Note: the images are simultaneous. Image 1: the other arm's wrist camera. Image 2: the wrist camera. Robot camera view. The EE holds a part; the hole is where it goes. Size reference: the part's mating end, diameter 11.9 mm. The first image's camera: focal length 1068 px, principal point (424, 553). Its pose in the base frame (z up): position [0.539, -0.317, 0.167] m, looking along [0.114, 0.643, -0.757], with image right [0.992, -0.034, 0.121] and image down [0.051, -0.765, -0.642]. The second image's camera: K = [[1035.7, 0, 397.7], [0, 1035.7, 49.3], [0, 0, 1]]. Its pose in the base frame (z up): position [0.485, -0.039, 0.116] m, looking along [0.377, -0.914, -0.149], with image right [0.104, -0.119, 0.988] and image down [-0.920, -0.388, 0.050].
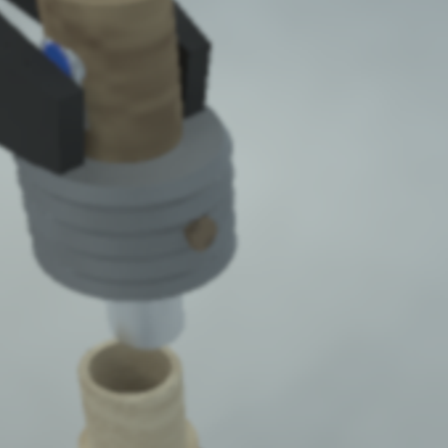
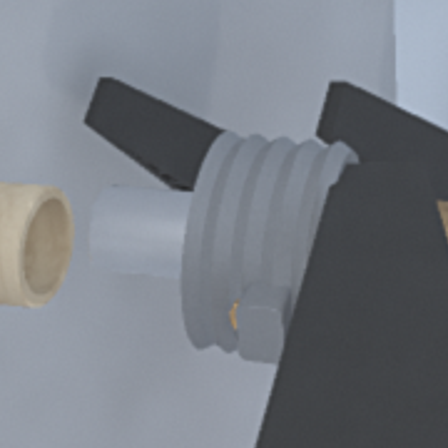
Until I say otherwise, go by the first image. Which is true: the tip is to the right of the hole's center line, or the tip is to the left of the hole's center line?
Right
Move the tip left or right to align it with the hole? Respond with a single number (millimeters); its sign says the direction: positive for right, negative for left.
-3.4
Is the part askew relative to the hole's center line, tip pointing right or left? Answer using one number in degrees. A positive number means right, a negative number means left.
1
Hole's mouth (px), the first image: (130, 367)
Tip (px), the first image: (147, 326)
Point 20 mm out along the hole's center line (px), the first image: (118, 266)
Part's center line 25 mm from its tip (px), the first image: (129, 189)
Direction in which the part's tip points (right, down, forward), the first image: [-0.10, 0.62, 0.77]
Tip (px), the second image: (104, 226)
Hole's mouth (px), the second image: (47, 246)
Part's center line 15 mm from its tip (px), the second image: (207, 237)
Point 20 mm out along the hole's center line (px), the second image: (183, 257)
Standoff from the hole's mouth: 8.1 mm
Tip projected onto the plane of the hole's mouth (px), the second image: (50, 222)
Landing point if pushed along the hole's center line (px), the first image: (151, 365)
